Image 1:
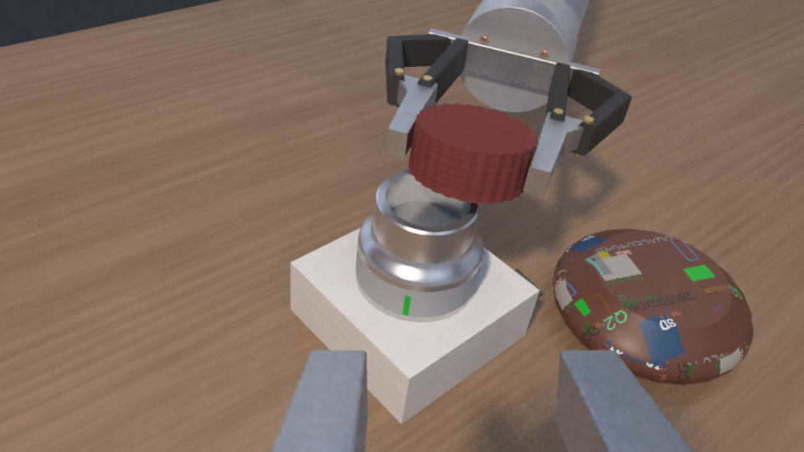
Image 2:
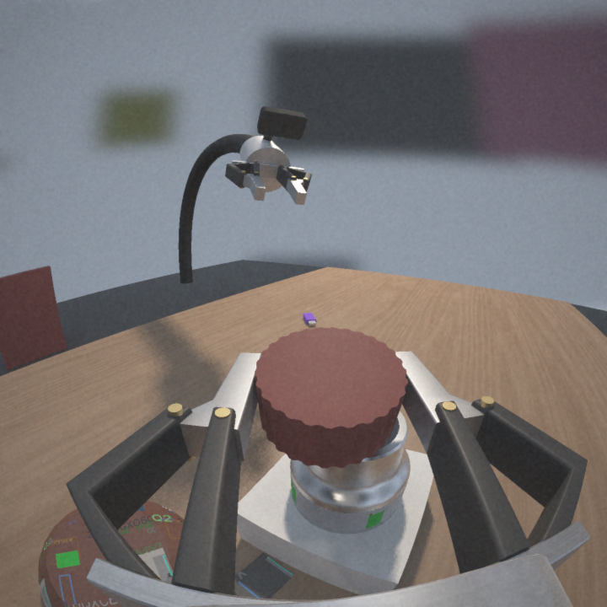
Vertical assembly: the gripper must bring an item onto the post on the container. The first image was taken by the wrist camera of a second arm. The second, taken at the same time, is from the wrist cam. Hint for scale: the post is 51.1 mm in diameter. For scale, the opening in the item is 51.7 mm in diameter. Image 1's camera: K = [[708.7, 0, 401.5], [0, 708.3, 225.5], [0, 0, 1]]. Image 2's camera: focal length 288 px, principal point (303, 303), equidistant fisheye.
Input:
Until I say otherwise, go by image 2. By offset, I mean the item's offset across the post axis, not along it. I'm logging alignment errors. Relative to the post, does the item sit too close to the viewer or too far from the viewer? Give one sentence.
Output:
It sits too close to the viewer.
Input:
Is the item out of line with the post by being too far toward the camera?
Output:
Yes
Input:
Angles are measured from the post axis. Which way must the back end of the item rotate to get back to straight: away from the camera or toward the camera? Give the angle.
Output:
Away from the camera, 10°
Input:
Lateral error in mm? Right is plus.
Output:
-13 mm
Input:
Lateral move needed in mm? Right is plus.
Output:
13 mm
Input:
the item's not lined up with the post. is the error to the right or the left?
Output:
to the left
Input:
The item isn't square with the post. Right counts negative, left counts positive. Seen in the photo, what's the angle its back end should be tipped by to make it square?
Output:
2°
